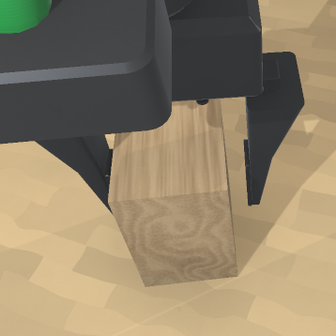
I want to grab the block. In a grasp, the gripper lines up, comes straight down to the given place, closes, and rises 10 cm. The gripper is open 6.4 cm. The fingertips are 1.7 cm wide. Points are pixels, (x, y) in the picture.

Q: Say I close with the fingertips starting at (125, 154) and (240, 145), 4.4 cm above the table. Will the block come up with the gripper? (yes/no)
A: yes
